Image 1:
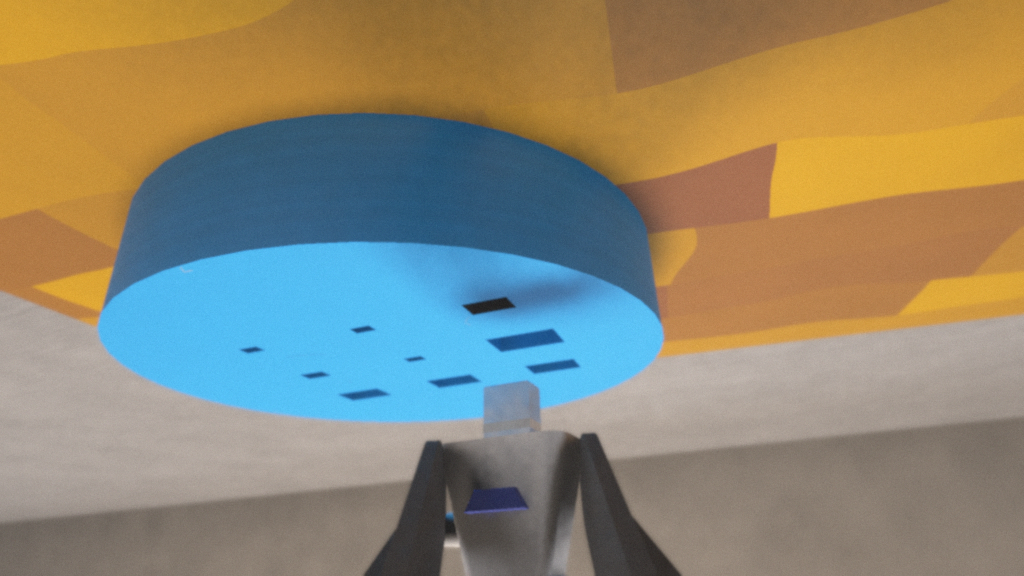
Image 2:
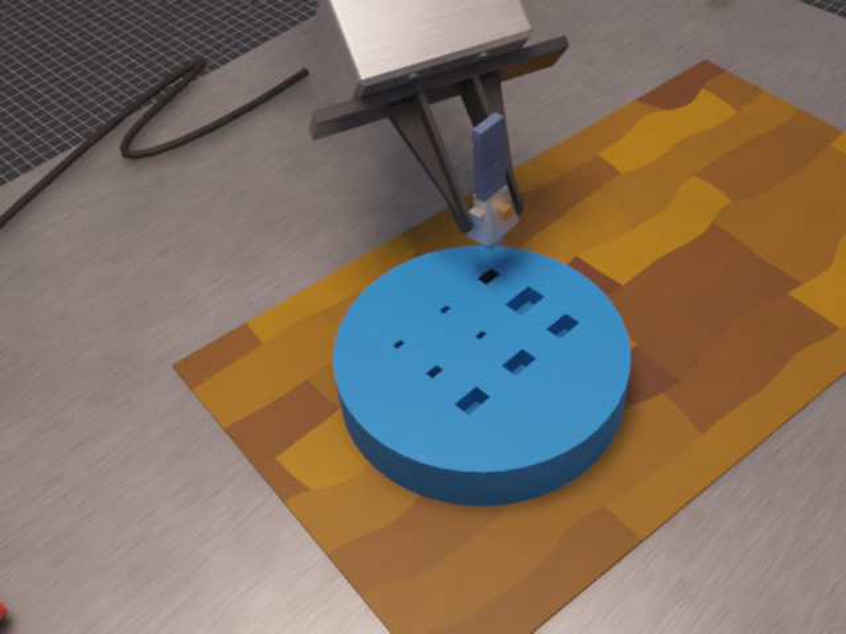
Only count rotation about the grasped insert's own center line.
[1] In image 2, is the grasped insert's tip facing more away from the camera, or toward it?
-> Away
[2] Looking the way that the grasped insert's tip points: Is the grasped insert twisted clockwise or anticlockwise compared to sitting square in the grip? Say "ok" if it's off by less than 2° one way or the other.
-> Anticlockwise
